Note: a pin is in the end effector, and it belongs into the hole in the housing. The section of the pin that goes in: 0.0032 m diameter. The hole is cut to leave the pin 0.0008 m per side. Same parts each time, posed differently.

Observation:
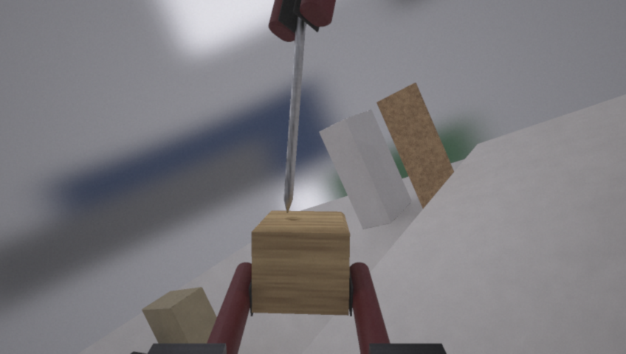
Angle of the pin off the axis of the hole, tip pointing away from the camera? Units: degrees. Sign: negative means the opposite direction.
3

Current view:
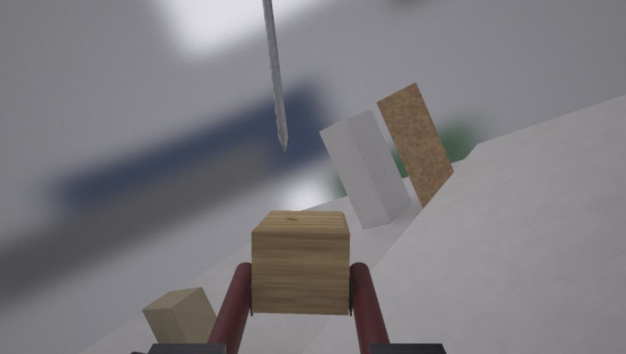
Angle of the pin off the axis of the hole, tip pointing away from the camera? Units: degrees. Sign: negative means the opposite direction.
-2

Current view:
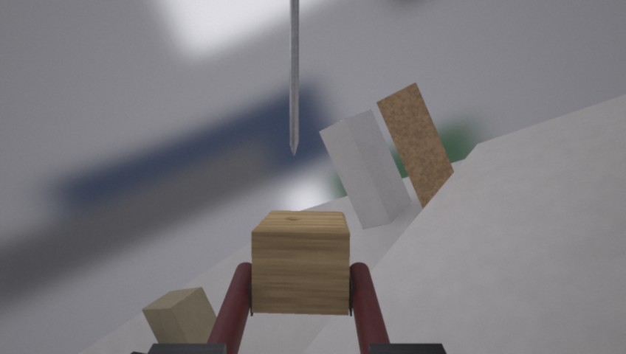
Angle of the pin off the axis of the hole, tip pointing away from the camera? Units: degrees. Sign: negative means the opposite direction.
0

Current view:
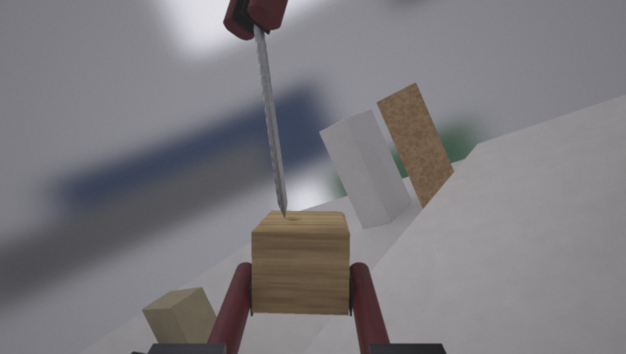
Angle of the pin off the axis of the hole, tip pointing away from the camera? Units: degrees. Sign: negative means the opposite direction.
0

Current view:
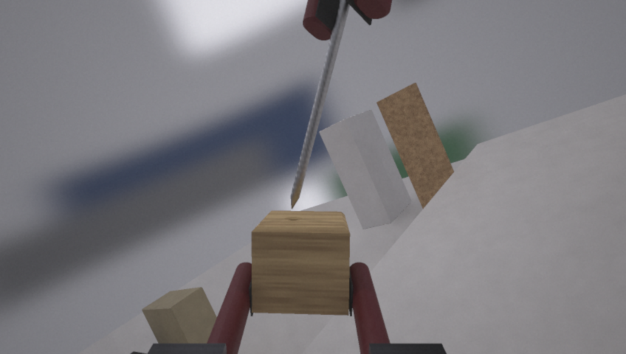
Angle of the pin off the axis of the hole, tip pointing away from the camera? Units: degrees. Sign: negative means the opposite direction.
18

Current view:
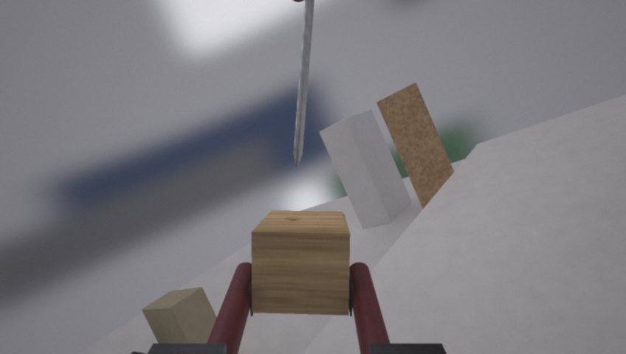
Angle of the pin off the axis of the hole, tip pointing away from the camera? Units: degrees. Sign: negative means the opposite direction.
0

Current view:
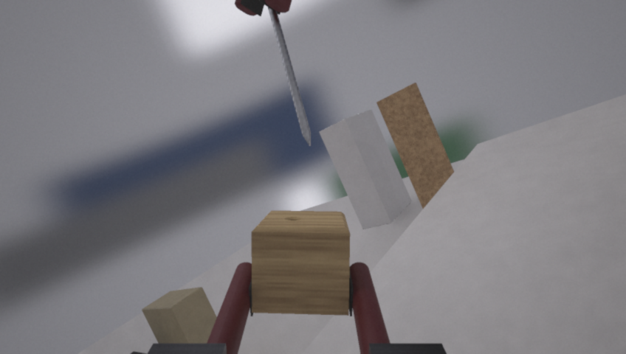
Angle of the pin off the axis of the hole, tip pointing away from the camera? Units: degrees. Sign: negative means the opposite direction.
-20

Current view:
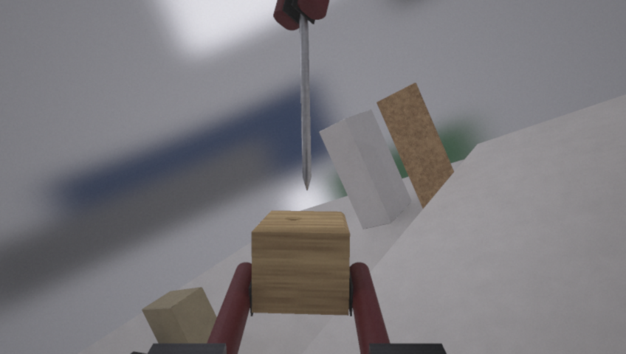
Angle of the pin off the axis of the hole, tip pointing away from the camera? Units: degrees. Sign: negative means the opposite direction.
-1
